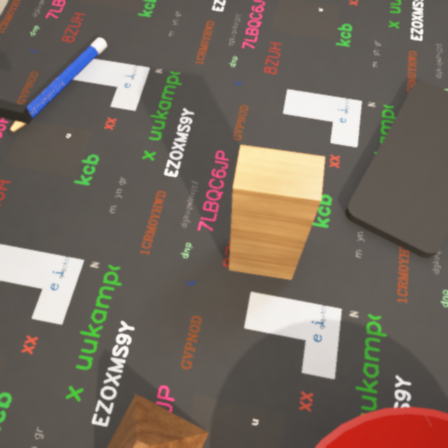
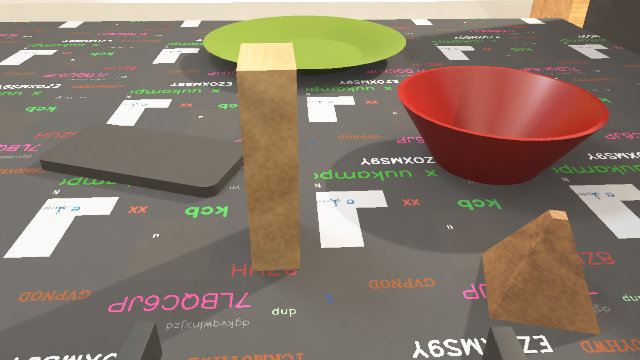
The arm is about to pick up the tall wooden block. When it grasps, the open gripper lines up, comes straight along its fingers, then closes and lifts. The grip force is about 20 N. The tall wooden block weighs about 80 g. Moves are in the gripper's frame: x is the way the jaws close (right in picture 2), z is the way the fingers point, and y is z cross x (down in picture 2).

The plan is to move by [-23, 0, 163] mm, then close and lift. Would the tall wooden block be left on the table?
No
